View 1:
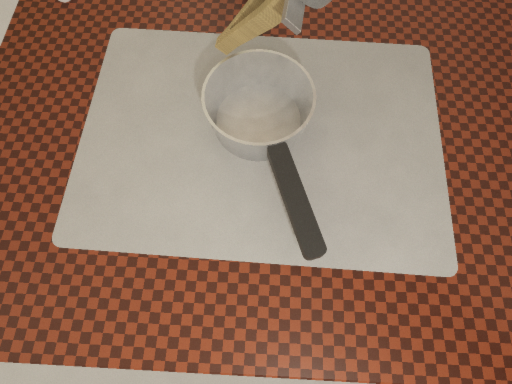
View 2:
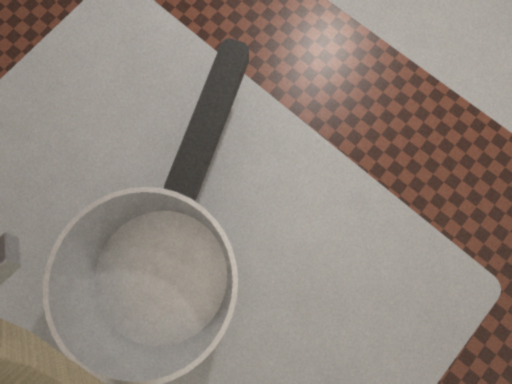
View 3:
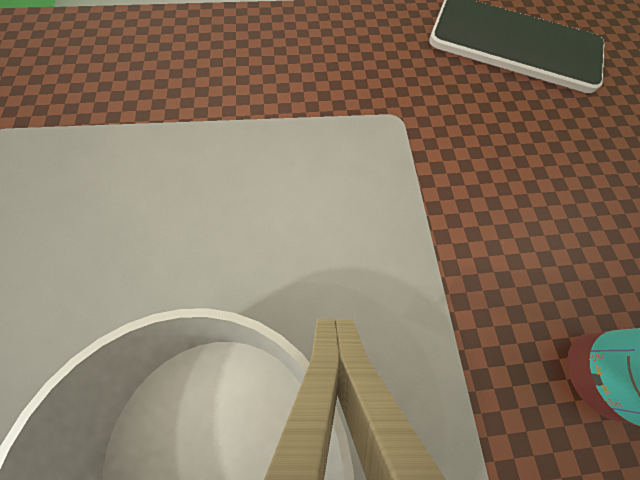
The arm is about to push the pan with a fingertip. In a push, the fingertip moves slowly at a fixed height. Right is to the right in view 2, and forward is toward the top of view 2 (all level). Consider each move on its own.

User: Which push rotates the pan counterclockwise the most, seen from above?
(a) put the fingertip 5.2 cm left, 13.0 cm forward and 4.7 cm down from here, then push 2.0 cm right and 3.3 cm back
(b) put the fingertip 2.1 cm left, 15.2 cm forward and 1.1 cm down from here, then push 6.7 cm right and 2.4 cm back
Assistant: (a)
